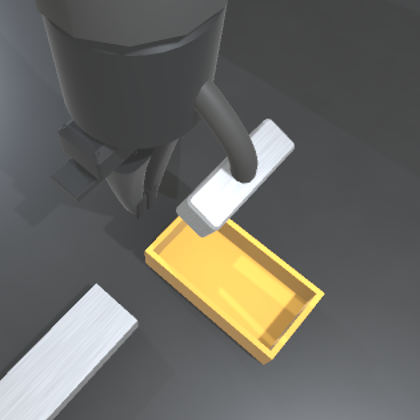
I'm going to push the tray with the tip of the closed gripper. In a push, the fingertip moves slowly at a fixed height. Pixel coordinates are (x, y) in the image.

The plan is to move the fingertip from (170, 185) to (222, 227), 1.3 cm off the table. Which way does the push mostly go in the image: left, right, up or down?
right

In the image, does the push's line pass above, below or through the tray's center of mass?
Above it

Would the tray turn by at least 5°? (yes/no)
yes
